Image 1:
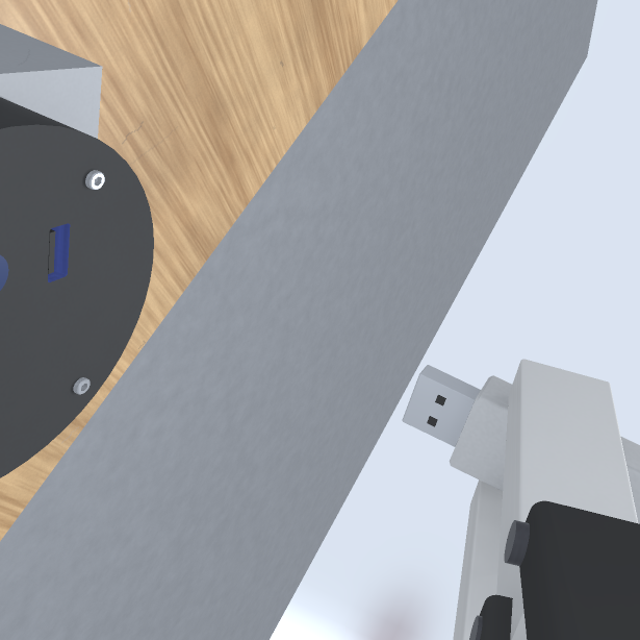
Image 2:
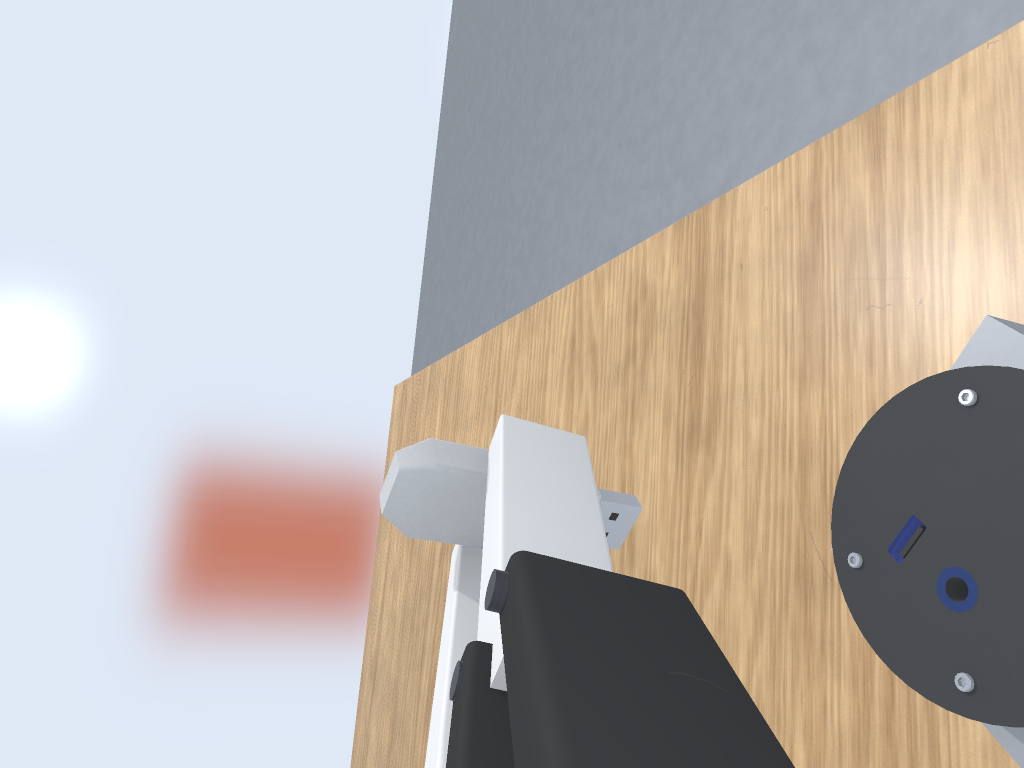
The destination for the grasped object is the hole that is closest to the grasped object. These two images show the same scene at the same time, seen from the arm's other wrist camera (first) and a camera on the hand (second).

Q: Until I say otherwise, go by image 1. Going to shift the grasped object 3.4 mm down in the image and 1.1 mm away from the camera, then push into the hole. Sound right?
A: Not yet. Swing the grasped object's back end 3.6° towards the camera, pivoting on its tip. Then make that move, and push it straight in.

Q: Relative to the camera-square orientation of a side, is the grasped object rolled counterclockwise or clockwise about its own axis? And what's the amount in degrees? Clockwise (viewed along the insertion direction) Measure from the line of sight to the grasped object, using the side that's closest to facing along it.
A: counterclockwise, 34.7°
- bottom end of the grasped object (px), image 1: (414,392)
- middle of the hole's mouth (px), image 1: (58,253)
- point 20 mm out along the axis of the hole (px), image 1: (141,290)
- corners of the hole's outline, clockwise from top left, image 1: (49,228), (70,222), (67,275), (47,283)
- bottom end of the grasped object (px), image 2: (627,522)
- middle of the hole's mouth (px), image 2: (906,539)
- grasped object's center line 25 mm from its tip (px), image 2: (523,505)
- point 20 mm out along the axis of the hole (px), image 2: (848,533)
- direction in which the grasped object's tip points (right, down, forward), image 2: [0.90, 0.22, 0.37]
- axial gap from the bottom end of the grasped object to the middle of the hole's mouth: 80.9 mm
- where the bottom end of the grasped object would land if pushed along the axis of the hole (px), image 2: (896,546)
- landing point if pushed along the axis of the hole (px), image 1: (63,236)

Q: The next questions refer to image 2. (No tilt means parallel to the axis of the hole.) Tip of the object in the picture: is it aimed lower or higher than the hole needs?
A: lower
